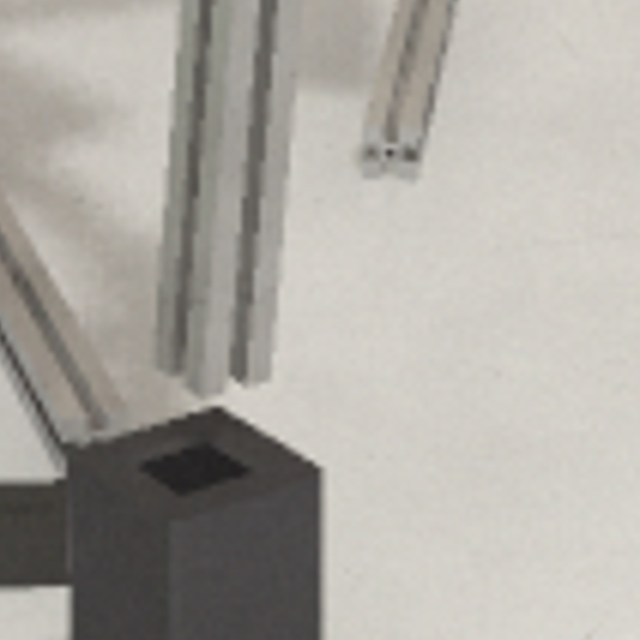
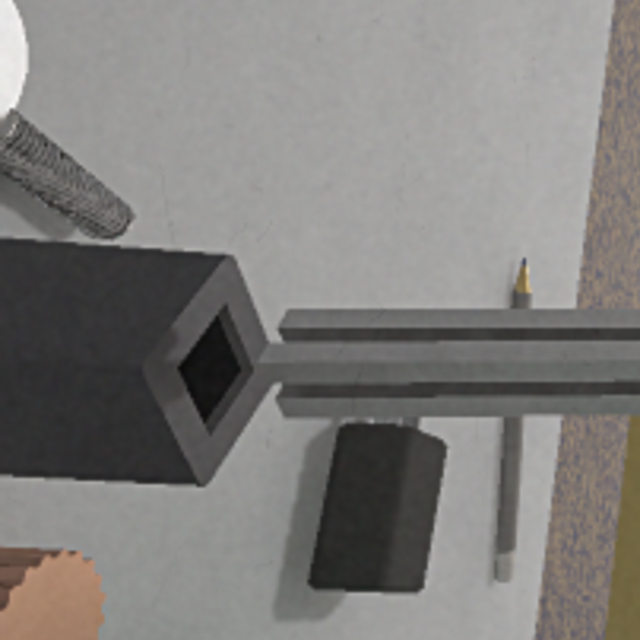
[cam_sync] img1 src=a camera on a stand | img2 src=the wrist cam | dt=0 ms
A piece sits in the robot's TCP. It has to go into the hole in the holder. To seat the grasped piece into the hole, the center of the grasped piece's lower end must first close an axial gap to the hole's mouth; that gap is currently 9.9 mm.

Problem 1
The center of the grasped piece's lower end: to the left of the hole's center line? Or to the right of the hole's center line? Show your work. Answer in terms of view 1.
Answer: Tip at (211, 372), hole at (194, 462)
Gap along the axis ≈ 9.9 mm
Pushed straight in, it lands at (211, 450)
Its miss has a component of 16.3 px to the right
Scale that way ≈ 8.53 px/mm
Offset = 16.3 / 8.53 = 1.9 mm
Answer: right
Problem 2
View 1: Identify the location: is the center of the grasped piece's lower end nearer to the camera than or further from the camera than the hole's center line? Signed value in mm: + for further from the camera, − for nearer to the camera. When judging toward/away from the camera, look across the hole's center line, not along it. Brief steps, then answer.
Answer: View 1: tip at (211, 372), hole at (194, 462)
View 2: tip at (286, 363), hole at (217, 369)
Let g be the gap along the axis, d the offset away from view 1's camera, and s the offset to the right in view 1
s ≈ 1.9 mm
In view 1 it looks 10.2 mm out along the axis: 0.9 g + 0.43 d = 10.2
In view 2 it looks 7.1 mm out along the axis: 0.88 g - 0.46 d - 0.09 s = 7.1
Solving: g = 9.9 mm, d = 3.1 mm
Answer: 3.1
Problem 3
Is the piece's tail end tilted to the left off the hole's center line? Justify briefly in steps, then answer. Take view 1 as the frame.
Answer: Tip at (211, 372)
30 mm back along its center line: (230, 136)
If it were straight, that would be at (212, 132)
The difference has a component of 18.4 px to the right
At about 8.66 px/mm, that's 18.4 / 8.66 = 2.1 mm
Its tail end leans asin(2.1 / 30) = 4° that way, so its tip points to the left
Answer: no
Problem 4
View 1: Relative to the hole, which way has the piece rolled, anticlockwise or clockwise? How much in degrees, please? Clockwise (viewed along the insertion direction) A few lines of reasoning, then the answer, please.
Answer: Across its tip, its midline runs from (176, 382) to (246, 363)
Matched to the hole, that would run from (176, 382) to (246, 363)
So it's rolled about 0°
Answer: 0°
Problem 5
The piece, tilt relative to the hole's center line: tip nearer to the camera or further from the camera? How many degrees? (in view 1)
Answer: further, 2°
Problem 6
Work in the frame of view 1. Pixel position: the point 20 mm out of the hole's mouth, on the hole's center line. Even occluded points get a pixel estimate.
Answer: (195, 303)
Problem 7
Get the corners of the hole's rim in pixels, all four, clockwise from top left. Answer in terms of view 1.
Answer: (132, 458), (206, 435), (257, 466), (183, 490)
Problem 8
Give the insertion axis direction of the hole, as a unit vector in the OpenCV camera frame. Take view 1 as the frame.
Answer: [-0.01, 0.98, 0.19]
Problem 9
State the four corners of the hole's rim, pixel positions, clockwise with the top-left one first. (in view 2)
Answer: (224, 312), (249, 370), (211, 426), (183, 368)
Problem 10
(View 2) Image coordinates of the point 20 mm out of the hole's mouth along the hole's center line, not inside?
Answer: (379, 379)
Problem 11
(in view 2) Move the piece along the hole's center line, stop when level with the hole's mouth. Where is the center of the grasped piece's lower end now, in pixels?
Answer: (203, 358)
